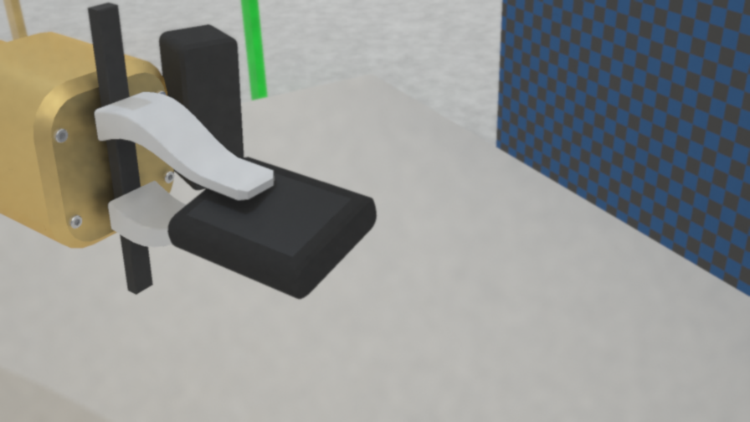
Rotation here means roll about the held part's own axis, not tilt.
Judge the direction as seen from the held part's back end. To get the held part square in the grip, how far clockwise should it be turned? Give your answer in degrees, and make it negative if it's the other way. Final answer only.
-13
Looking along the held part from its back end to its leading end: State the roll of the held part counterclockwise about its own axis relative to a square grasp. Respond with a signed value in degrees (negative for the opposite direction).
-13
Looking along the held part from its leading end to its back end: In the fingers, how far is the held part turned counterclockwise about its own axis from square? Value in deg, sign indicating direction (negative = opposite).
13
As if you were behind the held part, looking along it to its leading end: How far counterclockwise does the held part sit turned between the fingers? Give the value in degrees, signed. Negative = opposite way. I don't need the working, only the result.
-13
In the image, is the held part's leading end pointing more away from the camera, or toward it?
Toward
